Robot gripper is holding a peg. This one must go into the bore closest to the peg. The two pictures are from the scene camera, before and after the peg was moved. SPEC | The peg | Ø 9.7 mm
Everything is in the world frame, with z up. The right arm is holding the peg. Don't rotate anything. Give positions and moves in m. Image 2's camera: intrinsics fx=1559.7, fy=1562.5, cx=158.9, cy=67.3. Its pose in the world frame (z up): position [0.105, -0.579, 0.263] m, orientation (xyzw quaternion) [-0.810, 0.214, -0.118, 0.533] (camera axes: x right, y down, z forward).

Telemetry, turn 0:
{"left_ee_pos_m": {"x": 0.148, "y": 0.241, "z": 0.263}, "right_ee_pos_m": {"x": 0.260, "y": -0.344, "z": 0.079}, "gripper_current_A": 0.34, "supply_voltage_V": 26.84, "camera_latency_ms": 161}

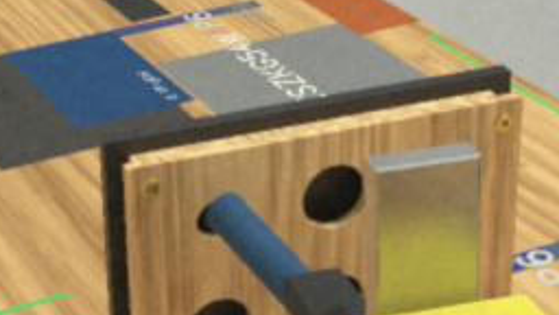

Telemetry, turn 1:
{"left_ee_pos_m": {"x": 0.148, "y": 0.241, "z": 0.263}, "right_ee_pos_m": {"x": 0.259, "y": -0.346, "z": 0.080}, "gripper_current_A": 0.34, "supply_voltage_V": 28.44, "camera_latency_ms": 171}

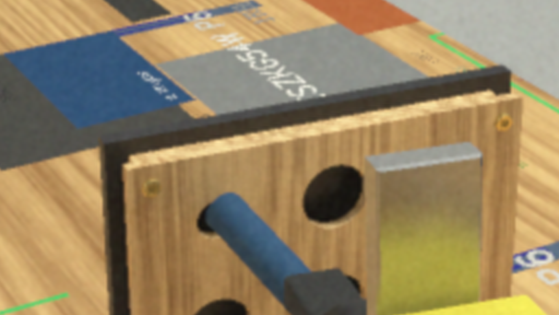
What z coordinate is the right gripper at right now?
0.080 m
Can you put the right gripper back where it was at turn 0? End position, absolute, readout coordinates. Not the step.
{"x": 0.260, "y": -0.344, "z": 0.079}
